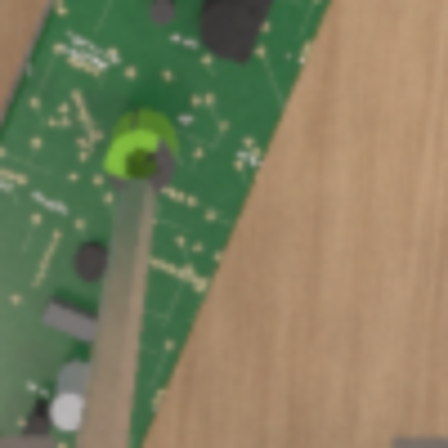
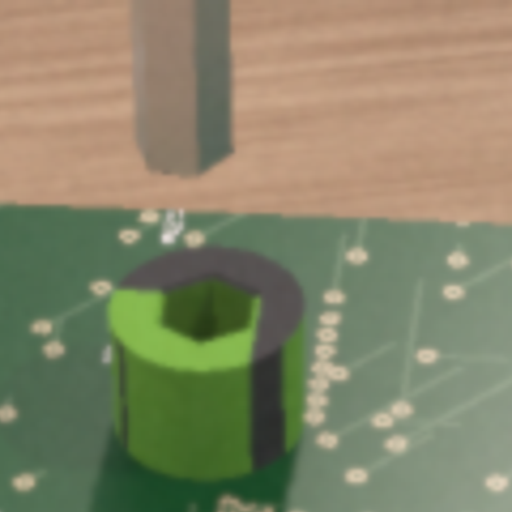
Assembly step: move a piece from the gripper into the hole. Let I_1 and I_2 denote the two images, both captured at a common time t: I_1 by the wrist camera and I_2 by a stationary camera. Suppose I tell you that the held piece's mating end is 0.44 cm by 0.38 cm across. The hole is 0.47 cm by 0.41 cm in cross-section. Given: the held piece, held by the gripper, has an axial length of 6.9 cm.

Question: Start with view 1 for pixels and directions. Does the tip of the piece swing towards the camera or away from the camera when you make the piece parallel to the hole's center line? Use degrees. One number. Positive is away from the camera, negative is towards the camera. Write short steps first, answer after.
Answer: If it were straight, the piece would be seen about 27° from end-on
It's seen about 27° from end-on
Its back end leans 27 - 27 = 0°
=> 0
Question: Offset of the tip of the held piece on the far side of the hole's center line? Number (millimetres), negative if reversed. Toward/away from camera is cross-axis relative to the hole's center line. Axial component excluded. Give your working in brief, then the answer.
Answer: View 1: tip at (137, 192), hole at (140, 165)
View 2: tip at (184, 152), hole at (206, 307)
Let g be the gap along the axis, d the offset away from view 1's camera, and s the offset to the right in view 1
s ≈ 0.2 mm
In view 1 it looks 3.1 mm out along the axis: 0.44 g + 0.9 d = 3.1
In view 2 it looks 6.7 mm out along the axis: 0.78 g + 0.07 d + 0.62 s = 6.7
Solving: g = 8.5 mm, d = -0.7 mm
=> -0.7
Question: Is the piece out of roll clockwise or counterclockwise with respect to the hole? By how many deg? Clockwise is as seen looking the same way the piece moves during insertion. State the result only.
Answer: Counterclockwise, 23 degrees
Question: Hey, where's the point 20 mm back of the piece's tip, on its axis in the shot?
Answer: (123, 290)
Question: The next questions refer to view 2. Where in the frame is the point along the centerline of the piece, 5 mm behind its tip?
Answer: (181, 56)
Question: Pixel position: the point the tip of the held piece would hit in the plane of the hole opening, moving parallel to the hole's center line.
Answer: (189, 306)
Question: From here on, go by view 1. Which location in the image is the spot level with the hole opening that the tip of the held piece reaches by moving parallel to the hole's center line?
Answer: (142, 159)
